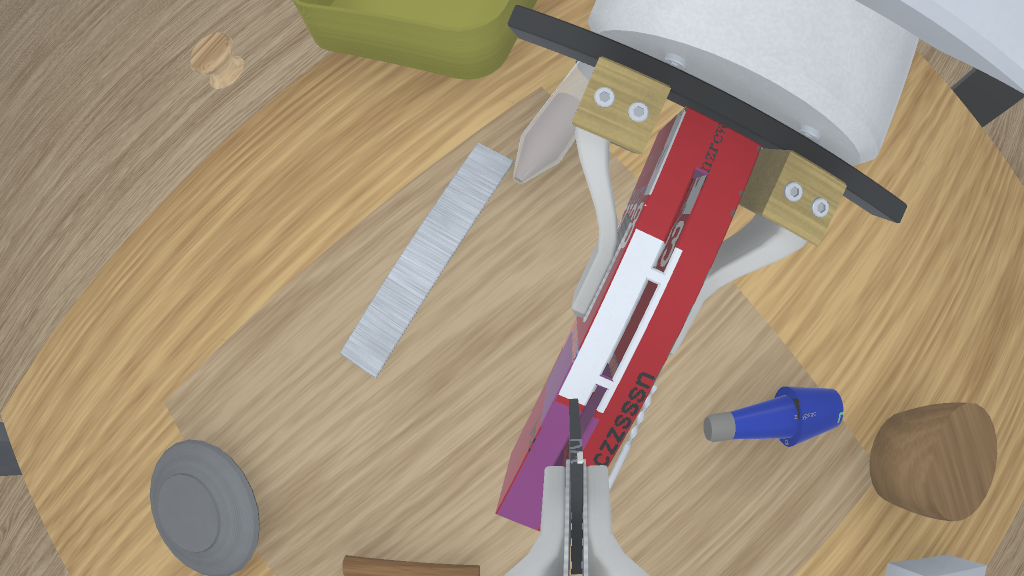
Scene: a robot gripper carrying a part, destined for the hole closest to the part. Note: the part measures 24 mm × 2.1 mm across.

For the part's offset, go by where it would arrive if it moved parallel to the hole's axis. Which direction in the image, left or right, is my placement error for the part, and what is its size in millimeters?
Left, 1.3 mm
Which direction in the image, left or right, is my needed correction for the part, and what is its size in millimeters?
Right, 1.3 mm
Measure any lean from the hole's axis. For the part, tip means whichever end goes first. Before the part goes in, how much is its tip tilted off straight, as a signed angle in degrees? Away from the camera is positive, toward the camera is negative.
+2.1°
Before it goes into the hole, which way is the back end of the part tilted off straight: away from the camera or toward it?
The back end is tilted 2.1° toward the camera.
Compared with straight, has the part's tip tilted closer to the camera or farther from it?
Farther from the camera.
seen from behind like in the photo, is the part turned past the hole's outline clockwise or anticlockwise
anticlockwise
